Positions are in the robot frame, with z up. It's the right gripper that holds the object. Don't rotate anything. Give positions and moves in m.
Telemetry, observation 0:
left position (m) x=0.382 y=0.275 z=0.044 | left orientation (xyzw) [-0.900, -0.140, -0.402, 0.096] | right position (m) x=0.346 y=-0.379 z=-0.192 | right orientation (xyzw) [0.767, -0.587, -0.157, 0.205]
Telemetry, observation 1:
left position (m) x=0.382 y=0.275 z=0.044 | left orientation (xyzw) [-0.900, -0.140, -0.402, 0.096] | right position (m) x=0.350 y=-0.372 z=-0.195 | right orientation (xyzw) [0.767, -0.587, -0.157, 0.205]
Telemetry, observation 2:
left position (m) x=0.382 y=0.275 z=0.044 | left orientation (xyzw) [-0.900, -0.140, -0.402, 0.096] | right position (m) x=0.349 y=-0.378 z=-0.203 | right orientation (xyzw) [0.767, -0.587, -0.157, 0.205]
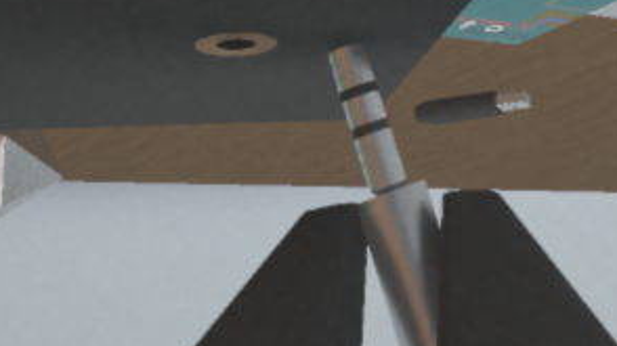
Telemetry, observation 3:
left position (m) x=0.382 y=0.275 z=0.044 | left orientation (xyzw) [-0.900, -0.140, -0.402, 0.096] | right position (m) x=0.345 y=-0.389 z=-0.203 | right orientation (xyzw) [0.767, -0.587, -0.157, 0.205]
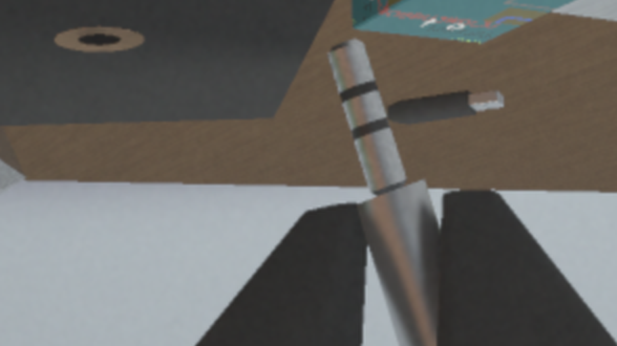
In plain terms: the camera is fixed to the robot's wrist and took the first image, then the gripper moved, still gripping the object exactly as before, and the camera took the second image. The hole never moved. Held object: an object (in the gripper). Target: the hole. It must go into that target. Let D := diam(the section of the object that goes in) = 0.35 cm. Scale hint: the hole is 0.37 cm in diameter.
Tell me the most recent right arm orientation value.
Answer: [0.767, -0.587, -0.157, 0.205]
